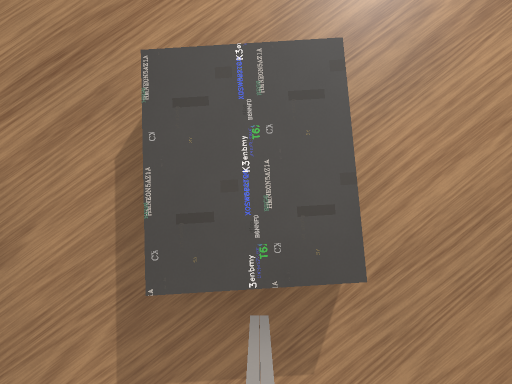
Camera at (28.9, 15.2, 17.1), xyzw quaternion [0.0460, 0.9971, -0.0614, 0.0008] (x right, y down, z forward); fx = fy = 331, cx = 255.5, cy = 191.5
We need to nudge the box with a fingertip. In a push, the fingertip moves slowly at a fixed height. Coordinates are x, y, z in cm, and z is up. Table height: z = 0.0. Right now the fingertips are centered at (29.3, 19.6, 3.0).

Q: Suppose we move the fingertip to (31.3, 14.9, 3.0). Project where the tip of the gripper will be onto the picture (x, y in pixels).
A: (202, 232)

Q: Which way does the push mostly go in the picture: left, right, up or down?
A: up

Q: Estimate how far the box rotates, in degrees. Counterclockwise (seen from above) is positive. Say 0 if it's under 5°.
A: -18

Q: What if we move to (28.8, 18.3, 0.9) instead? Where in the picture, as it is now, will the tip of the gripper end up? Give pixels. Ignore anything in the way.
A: (266, 298)

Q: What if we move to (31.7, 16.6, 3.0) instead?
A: (195, 273)
